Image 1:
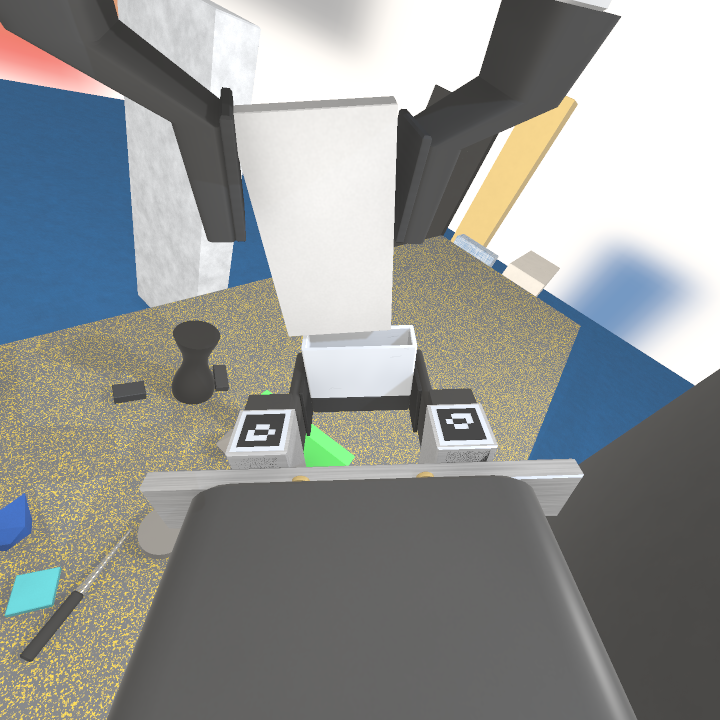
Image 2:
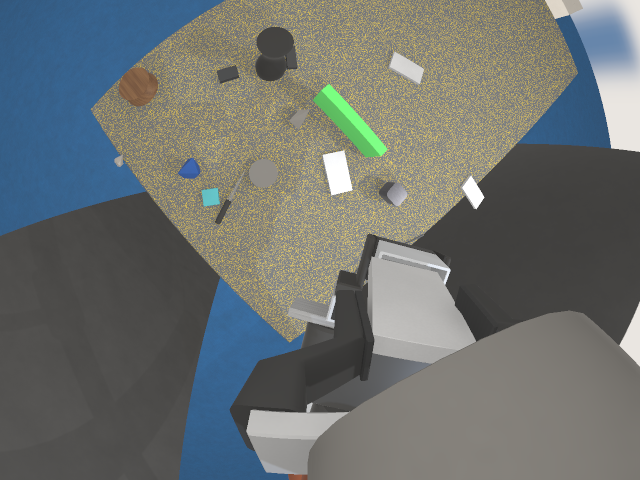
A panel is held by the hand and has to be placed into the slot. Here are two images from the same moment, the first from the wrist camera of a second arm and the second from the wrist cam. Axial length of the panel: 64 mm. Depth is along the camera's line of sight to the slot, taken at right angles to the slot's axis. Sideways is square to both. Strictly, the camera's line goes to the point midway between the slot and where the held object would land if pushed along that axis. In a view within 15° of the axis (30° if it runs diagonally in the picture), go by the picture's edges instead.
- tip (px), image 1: [339, 326]
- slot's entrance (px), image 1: [359, 337]
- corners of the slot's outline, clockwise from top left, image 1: [308, 330], [409, 327], [412, 344], [306, 347]
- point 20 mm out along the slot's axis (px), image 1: [357, 290]
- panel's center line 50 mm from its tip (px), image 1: [321, 175]
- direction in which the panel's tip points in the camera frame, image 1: [0.04, 0.67, 0.74]
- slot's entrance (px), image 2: [413, 271]
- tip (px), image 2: [403, 270]
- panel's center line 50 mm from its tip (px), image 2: [419, 327]
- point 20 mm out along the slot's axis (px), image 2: [421, 286]
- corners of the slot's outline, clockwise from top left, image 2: [382, 254], [447, 271], [441, 286], [377, 270]
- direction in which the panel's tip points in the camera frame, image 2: [0.17, -0.27, 0.95]
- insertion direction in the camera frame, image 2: [0.13, -0.23, 0.97]
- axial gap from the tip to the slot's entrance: 0.005 m
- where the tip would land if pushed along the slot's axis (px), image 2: [402, 267]
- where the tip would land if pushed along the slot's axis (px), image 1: [340, 337]
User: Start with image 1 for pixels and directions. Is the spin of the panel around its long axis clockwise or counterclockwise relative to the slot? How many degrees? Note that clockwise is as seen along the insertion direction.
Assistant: counterclockwise, 1.3 degrees
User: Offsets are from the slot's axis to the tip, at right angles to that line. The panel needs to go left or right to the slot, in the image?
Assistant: Right
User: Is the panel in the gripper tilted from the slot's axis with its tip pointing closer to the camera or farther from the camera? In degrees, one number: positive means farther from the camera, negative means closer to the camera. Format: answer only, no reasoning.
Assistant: 2.9
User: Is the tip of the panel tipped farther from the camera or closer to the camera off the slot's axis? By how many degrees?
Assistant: farther, 2.9 degrees
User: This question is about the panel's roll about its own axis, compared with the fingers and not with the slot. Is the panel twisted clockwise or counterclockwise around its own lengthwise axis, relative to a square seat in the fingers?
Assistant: clockwise
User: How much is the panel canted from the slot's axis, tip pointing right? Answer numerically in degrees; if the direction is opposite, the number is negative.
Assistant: 1.6
